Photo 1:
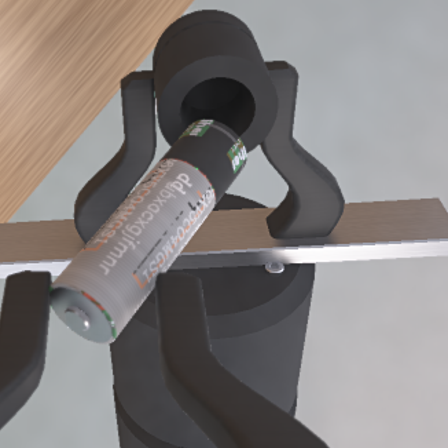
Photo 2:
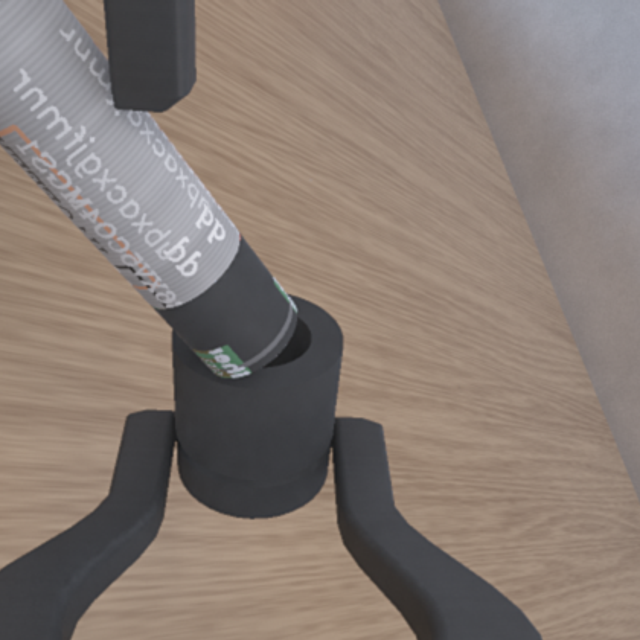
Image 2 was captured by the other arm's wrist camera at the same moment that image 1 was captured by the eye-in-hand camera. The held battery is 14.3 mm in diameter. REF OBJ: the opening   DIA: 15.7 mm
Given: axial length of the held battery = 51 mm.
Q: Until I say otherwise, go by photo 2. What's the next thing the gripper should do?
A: Tilt the held battery's back end 33° to the right and 8° further from the camera, pivoting on its tip. Shift the held battery 0.7 mm to the right and 6.2 mm further from the camera. Then push it straight in.
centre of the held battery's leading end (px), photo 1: (215, 147)
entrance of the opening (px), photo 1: (217, 112)
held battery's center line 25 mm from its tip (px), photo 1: (155, 222)
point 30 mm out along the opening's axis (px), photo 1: (237, 194)
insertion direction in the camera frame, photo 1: [0.02, -0.61, 0.79]
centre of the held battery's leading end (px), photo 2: (252, 337)
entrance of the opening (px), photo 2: (257, 334)
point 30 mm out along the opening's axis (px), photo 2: (265, 130)
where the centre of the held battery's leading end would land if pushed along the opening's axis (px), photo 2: (252, 360)
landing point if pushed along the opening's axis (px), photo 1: (213, 138)
